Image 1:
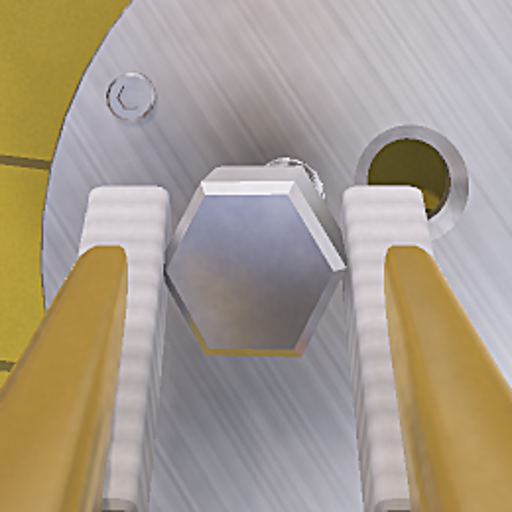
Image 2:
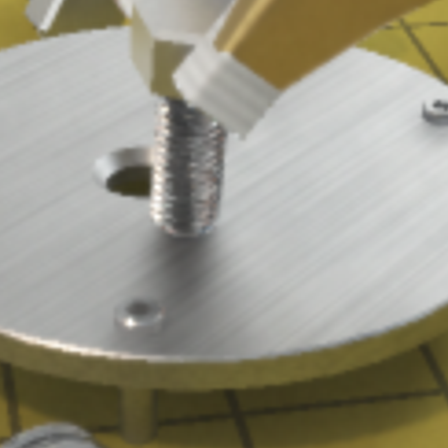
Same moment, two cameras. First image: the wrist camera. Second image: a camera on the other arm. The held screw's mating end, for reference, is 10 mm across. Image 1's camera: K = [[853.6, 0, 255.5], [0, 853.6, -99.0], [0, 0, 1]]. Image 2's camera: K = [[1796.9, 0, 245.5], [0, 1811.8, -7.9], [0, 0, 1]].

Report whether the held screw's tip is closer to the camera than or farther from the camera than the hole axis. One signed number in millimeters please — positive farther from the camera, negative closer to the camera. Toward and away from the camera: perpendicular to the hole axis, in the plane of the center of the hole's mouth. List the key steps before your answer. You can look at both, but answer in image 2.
Image 2: leading end at [185, 215], hole at [143, 171]
Image 1: leading end at [287, 195], hole at [411, 183]
Let g be the gap along the axis, d the offset away from image 2's camera, and s the offset to the right in image 2
s ≈ 6.0 mm
In image 2 it looks -6.0 mm out along the axis: 0.88 g + 0.48 d - 0.01 s = -6.0
In image 1 it looks -10.1 mm out along the axis: 0.24 g + 0.85 d + 0.47 s = -10.1
Solving: g = 1.8 mm, d = -15.7 mm
Final answer: -15.7

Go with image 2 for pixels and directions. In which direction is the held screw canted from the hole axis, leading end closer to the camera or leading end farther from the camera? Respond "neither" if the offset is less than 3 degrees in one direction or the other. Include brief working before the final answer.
If it were straight, the held screw would be seen about 60° from end-on
It's seen about 52° from end-on
Its rear end leans 60 - 52 = 8° closer to the camera, so its leading end points farther from the camera
Final answer: farther

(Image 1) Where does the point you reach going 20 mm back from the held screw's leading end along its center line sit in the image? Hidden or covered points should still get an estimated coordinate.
[267, 233]

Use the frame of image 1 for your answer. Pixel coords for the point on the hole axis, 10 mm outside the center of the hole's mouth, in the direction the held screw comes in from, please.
[426, 199]

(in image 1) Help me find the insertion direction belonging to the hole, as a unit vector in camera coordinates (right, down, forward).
[0.00, 0.14, 0.99]

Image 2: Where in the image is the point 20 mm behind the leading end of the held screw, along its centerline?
[193, 95]

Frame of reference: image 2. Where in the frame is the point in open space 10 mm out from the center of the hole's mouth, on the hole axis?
[143, 110]

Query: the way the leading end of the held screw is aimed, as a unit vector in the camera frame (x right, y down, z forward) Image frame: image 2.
[-0.08, 0.86, 0.51]

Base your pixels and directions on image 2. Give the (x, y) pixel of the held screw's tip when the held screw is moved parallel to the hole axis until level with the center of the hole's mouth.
[184, 226]

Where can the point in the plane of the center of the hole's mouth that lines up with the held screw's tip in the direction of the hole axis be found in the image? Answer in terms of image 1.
[286, 193]

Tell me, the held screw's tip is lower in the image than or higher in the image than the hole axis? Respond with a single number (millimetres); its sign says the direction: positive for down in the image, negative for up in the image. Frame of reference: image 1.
1.2

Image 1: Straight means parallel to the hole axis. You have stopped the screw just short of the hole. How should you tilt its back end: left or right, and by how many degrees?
Right, 8°

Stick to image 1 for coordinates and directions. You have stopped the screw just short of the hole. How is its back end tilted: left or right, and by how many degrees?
Left, 8°
